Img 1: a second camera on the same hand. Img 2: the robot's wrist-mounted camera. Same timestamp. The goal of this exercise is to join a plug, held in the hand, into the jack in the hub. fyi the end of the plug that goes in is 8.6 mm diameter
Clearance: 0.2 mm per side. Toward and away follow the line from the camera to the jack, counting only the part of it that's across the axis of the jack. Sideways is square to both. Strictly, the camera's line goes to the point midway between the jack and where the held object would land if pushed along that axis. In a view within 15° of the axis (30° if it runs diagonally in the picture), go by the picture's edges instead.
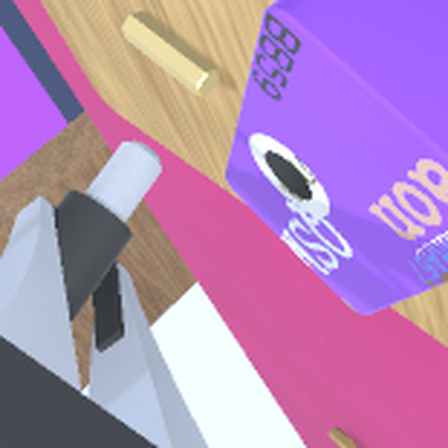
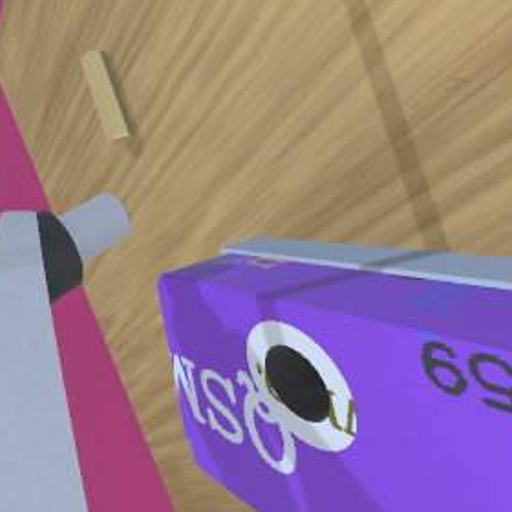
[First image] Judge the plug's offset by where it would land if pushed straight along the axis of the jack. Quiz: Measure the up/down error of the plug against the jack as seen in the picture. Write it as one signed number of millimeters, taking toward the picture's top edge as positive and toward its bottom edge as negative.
+17.6 mm
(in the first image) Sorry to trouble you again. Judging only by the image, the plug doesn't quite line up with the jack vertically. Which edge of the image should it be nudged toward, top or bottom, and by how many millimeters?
Bottom, 17.6 mm
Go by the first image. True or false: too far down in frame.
False
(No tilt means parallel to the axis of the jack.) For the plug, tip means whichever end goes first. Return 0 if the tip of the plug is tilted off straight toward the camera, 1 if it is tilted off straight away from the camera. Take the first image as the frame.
1
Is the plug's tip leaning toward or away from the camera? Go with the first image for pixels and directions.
It's leaning away from the camera.
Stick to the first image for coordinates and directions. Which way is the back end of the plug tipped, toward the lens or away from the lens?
Toward the lens
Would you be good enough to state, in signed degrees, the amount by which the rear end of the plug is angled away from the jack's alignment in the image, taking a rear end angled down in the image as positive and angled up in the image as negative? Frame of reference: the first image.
+13°
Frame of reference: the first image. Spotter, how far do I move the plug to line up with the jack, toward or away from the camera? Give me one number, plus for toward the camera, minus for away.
+28.2 mm
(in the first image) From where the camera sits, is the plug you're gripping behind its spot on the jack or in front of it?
Behind
